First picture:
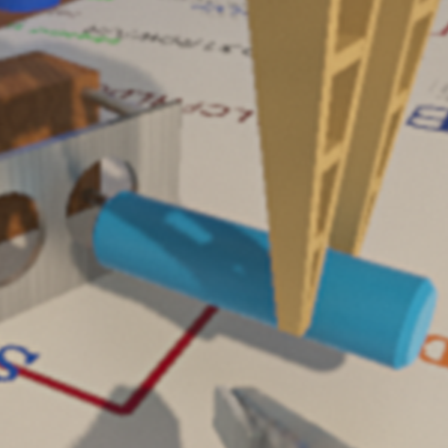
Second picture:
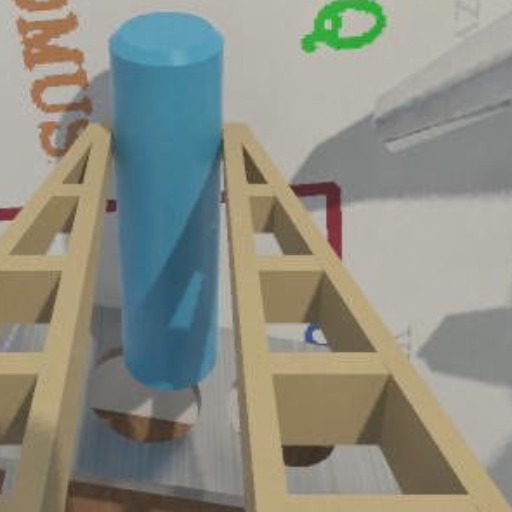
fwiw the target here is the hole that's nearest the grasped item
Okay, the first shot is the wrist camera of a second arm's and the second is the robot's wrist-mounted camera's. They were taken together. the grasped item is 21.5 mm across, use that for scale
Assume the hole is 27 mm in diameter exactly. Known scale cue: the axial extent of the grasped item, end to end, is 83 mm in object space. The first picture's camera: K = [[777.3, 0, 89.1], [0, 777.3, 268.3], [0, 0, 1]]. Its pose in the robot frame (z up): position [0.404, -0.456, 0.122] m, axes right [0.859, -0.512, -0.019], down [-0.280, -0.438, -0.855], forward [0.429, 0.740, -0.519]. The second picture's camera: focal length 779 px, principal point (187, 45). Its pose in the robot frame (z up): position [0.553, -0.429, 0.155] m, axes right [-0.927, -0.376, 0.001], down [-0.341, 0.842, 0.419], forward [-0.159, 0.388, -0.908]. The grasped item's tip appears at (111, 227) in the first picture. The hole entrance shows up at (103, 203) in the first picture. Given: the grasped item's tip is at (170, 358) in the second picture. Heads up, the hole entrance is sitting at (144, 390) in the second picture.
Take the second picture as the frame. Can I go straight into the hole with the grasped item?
Not yet. Tilt the grasped item's tail end 13° right and 3° to the far side, pivoting on its tip. Shift the grasped item 3.5 mm left and 3.5 mm to the near side. Then push it straight in.
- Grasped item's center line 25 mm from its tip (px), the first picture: (191, 252)
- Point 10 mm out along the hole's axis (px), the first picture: (126, 215)
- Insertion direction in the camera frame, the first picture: [-0.63, -0.39, 0.67]
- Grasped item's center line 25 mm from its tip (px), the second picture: (169, 273)
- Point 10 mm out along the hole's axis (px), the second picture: (154, 359)
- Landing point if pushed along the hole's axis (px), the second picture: (162, 383)
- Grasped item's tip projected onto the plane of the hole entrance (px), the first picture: (92, 216)

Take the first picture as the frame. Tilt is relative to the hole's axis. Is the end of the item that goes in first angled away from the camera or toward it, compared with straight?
toward

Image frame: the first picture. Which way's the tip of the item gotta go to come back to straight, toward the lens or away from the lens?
Away

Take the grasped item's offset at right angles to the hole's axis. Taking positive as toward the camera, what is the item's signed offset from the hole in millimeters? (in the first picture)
+1.5 mm

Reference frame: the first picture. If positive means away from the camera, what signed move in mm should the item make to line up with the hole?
+1.5 mm
